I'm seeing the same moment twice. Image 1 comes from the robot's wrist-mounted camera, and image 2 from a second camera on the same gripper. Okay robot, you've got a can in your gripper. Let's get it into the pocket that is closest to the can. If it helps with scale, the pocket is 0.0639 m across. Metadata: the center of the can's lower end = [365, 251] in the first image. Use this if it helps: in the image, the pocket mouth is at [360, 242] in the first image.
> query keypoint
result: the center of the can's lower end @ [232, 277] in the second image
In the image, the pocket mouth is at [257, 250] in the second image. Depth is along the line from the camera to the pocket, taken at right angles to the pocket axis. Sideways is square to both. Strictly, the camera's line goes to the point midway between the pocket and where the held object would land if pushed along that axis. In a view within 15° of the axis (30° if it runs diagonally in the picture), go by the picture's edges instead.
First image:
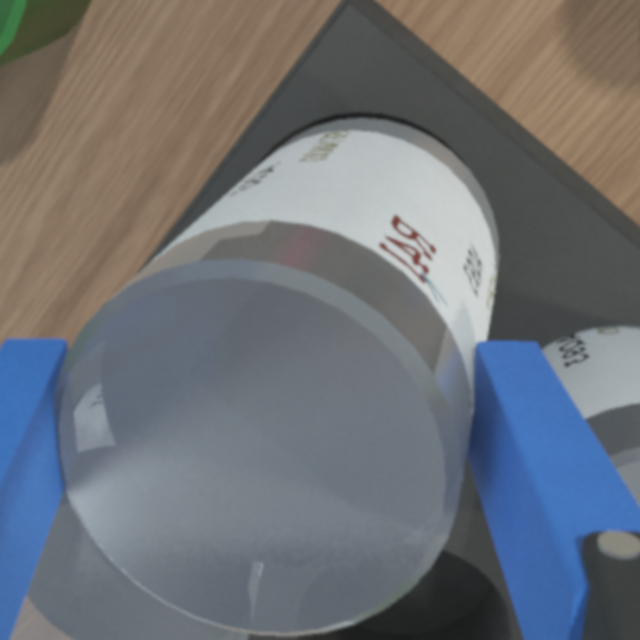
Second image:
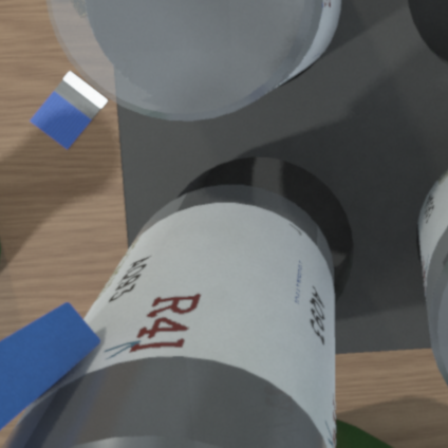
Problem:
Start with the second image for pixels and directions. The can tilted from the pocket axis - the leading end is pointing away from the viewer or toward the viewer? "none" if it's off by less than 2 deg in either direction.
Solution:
toward

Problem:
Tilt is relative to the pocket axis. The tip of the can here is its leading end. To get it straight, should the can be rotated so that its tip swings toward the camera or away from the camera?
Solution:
Away from the camera

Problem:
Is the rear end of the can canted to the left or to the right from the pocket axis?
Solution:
right

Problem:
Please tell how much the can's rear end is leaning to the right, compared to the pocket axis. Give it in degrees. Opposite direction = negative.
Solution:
8

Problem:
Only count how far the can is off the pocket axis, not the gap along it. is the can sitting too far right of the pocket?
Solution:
no

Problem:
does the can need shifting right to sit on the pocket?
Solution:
yes

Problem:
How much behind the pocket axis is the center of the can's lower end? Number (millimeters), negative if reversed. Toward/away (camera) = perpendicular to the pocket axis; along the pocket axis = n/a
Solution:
2.9

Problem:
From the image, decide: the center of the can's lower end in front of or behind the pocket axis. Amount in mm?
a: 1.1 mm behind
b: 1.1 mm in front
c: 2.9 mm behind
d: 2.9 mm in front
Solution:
c
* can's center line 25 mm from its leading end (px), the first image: [346, 286]
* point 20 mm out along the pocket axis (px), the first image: [358, 267]
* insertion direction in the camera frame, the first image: [0.06, -0.42, 0.91]
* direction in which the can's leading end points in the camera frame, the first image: [0.21, -0.41, 0.89]
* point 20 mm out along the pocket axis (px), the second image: [244, 274]
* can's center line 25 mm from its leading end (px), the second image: [219, 322]
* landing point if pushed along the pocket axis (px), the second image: [246, 254]
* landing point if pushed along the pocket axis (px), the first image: [367, 228]

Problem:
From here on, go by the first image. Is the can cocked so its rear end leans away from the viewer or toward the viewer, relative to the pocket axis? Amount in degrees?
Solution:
0 deg

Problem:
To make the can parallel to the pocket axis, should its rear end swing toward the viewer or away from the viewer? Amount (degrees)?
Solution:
0 deg

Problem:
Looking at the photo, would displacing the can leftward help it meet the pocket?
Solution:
Yes

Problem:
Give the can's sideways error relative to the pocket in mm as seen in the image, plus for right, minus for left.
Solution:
+1.3 mm
